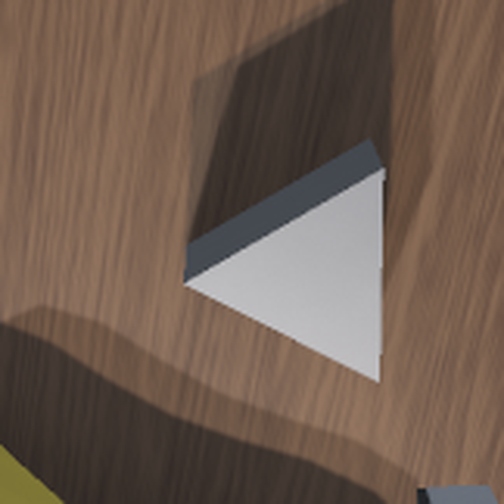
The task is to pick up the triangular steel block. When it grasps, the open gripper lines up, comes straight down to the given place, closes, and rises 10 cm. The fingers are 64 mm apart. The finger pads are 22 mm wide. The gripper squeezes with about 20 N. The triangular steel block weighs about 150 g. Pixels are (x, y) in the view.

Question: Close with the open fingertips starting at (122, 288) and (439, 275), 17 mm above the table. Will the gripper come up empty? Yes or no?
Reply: No
